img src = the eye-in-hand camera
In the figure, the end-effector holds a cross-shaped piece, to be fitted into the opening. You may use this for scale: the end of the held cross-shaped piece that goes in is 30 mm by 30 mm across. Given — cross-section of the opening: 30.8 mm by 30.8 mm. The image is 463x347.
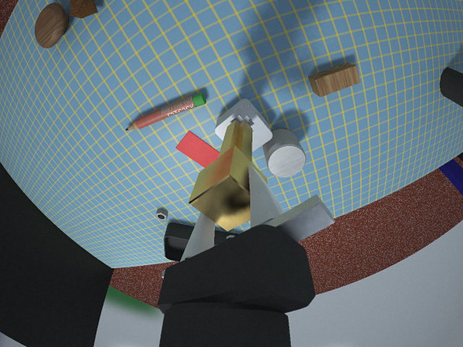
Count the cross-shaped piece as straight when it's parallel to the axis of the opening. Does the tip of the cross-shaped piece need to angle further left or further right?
Further left
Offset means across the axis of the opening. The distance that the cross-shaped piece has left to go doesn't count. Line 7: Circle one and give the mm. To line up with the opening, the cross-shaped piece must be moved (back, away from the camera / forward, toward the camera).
Back, away from the camera, 4.9 mm
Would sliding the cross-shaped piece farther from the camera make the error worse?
No
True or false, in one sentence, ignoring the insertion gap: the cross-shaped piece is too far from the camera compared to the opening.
False, it is not too far from the camera.
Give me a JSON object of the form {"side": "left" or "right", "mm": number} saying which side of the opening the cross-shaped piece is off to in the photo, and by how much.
{"side": "left", "mm": 3.8}
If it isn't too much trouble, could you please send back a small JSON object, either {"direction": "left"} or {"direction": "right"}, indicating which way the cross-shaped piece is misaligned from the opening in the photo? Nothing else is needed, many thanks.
{"direction": "left"}
